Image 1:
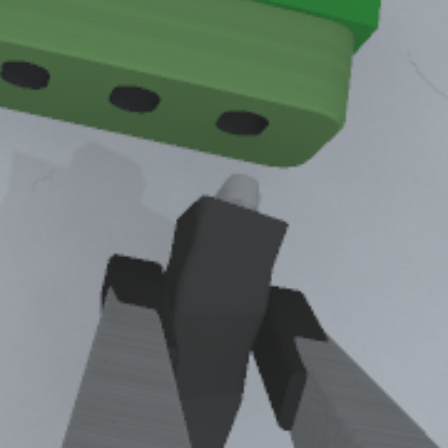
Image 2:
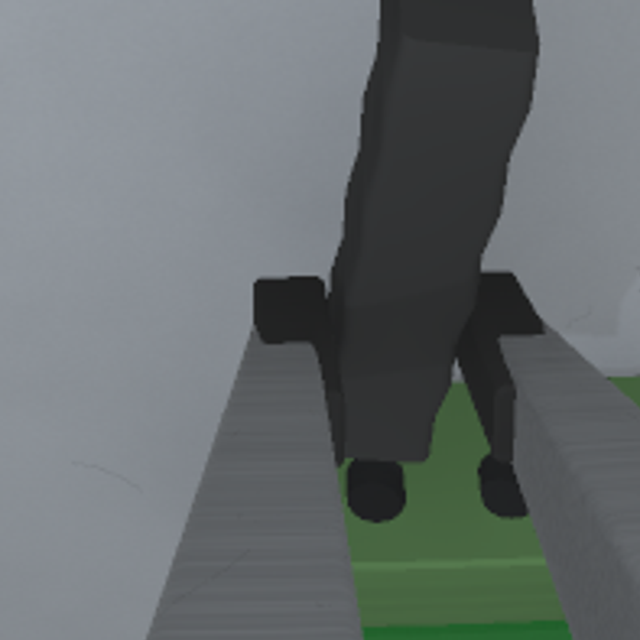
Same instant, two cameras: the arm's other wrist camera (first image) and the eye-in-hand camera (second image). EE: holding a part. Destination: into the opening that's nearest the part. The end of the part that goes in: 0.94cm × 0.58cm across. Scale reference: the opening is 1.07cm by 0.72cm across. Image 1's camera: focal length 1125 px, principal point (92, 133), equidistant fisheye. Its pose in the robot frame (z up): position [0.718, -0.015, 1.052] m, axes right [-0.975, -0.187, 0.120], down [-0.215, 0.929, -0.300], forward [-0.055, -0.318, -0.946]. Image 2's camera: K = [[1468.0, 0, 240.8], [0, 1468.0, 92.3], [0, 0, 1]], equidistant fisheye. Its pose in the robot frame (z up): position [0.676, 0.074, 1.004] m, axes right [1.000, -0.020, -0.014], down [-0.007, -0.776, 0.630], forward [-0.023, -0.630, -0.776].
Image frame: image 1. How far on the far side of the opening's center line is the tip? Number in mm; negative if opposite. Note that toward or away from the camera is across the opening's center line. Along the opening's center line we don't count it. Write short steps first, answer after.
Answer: Image 1: tip at (241, 181), opening at (241, 123)
Image 2: tip at (363, 433), opening at (375, 486)
Let g be the gap along the axis, d the offset away from image 1's camera, and s the offset to the right in image 1
s ≈ 1.3 mm
In image 1 it looks 8.4 mm out along the axis: 0.94 g + 0.35 d = 8.4
In image 2 it looks 6.3 mm out along the axis: 0.58 g + 0.77 d - 0.25 s = 6.3
Solving: g = 8.0 mm, d = 2.6 mm
So: +2.6
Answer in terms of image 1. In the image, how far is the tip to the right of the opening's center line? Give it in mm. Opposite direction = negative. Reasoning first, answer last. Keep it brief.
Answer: Tip at (241, 181), opening at (241, 123)
Gap along the axis ≈ 8.1 mm
Pushed straight in, it lands at (249, 130)
Its miss has a component of 8.8 px right
Scale that way ≈ 6.73 px/mm
Offset = 8.8 / 6.73 = 1.3 mm
So: +1.3
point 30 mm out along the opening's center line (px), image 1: (209, 322)
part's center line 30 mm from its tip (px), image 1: (187, 377)
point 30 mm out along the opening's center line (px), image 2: (388, 323)
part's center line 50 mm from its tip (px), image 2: (439, 113)
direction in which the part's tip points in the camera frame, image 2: [-0.09, 0.77, 0.64]
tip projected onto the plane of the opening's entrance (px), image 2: (360, 473)
